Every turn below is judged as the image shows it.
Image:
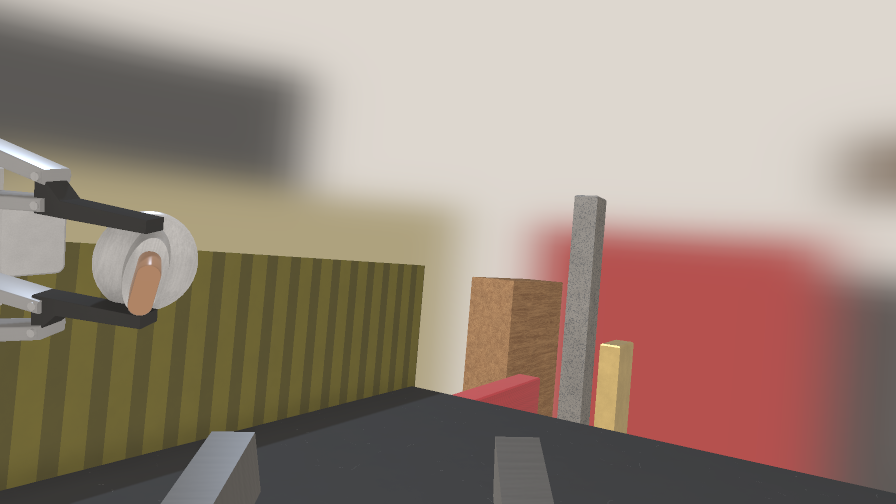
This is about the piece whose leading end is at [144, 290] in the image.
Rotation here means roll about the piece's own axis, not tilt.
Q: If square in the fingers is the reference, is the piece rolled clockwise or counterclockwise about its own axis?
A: Clockwise

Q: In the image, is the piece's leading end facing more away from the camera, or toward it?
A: Toward

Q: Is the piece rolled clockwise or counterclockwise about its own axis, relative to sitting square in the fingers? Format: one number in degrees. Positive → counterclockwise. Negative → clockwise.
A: -10.8
